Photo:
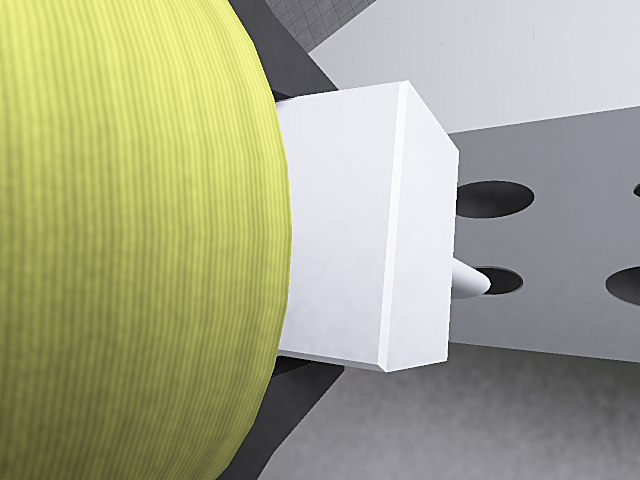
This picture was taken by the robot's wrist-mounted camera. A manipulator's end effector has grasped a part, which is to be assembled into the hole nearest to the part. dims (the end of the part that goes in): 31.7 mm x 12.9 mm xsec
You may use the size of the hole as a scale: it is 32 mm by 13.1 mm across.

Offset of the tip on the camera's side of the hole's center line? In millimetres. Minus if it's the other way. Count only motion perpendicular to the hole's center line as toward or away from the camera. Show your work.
Tip at x=447, y=282, hole at x=486, y=281
Gap along the axis ≈ 59.4 mm
Pushed straight in, it lands at x=491, y=277
Its miss has a component of 5.6 px closer to the camera
Scale that way ≈ 2.1 px/mm
Offset = 5.6 / 2.1 = 2.7 mm
So: +2.7
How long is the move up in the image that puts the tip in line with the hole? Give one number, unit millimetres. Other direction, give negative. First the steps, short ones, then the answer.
Tip at x=447, y=282, hole at x=486, y=281
Gap along the axis ≈ 59.4 mm
Pushed straight in, it lands at x=491, y=277
Its miss has a component of 3.1 px up in the image
Scale that way ≈ 2.09 px/mm
Offset = 3.1 / 2.09 = 1.5 mm
So: -1.5
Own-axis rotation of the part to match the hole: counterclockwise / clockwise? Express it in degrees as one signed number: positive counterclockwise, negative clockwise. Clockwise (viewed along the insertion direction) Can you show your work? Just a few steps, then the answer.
Across its tip, its midline runs from x=446, y=295 to x=448, y=268
Matched to the hole, that would run from x=447, y=295 to x=447, y=268
So it's rolled about 1° clockwise
So: +1
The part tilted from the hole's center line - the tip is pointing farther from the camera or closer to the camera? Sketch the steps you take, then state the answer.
Tip at x=447, y=282
50 mm back along its center line: x=403, y=266
If it were straight, that would be at x=387, y=288
The difference has a component of 18.2 px closer to the camera
At about 3.1 px/mm, that's 18.2 / 3.1 = 5.9 mm
Its rear end leans asin(5.9 / 50) = 7° that way, so its tip points farther from the camera
So: farther
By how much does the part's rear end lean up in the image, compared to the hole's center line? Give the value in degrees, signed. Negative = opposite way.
+7
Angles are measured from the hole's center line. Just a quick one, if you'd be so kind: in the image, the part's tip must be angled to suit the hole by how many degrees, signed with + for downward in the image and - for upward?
-7°
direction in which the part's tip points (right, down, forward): [0.48, 0.18, 0.86]
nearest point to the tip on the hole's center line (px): x=441, y=286
